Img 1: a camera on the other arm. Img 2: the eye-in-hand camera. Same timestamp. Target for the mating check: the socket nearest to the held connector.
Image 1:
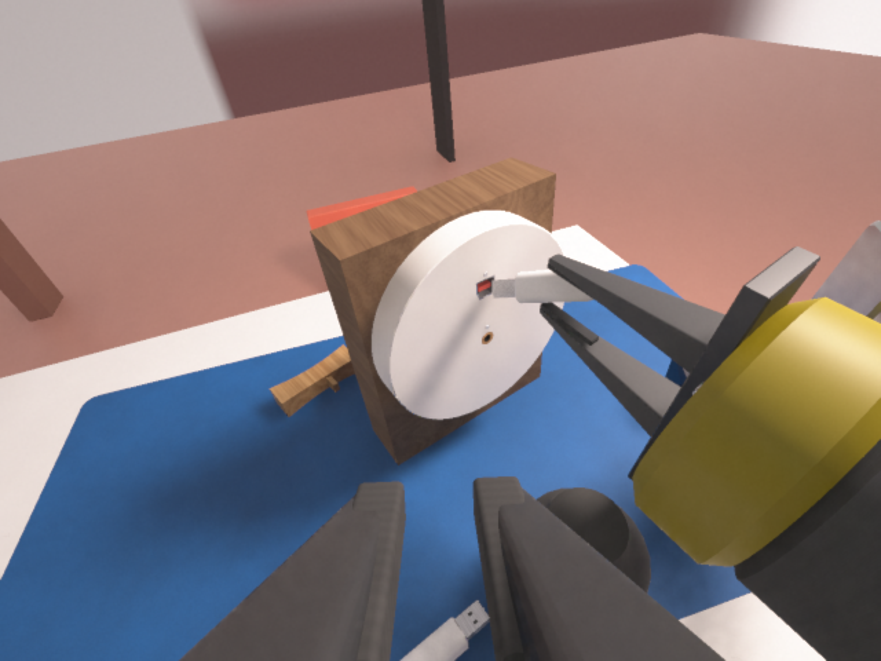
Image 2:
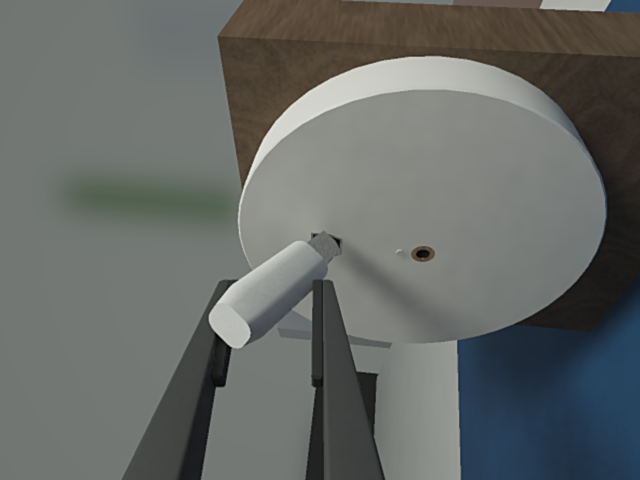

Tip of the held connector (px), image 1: (497, 289)
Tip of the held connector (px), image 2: (326, 247)
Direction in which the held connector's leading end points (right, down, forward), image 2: [0.45, -0.34, 0.82]

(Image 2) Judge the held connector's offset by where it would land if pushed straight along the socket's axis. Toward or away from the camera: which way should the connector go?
Away from the camera

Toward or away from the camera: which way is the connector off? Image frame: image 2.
Toward the camera
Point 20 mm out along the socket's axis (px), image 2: (318, 299)
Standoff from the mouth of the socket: 3.7 mm
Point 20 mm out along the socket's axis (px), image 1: (517, 310)
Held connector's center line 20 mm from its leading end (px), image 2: (291, 275)
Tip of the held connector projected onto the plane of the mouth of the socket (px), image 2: (327, 238)

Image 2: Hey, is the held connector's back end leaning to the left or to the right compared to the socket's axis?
Left
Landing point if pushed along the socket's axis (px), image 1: (491, 285)

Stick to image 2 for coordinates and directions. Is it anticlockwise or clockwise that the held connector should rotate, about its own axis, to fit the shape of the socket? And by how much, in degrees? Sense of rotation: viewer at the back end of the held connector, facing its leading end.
29° anticlockwise
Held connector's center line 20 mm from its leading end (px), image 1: (539, 286)
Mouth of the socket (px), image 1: (485, 288)

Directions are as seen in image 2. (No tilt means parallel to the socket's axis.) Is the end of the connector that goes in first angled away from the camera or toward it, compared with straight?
away

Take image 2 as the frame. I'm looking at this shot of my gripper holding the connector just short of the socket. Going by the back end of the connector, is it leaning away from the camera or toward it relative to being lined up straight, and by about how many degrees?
Toward the camera, 20°
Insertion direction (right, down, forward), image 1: [-0.56, -0.50, 0.66]
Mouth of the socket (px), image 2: (326, 245)

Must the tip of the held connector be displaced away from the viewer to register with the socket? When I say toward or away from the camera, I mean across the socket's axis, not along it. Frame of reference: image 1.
No

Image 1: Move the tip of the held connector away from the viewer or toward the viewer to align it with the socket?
Toward
